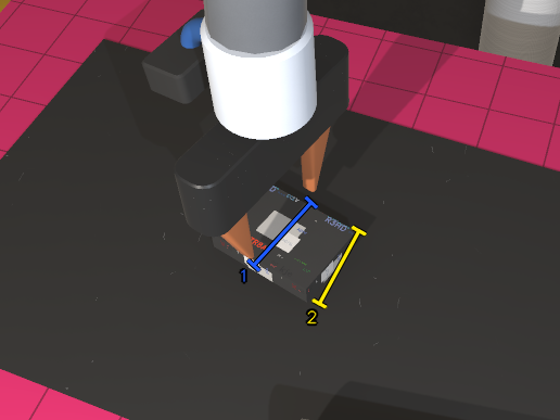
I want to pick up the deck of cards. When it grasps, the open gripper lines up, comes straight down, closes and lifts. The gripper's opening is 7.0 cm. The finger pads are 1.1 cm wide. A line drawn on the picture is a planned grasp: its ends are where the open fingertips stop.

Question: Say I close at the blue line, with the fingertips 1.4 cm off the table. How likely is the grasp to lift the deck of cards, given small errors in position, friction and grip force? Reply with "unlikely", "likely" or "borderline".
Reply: likely
